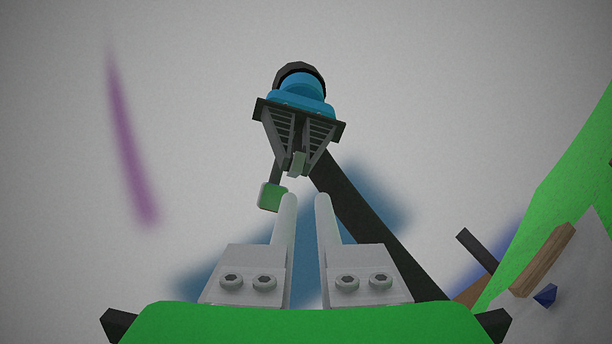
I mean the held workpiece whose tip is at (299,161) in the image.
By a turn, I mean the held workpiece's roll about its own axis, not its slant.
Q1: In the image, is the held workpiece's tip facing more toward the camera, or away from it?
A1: toward
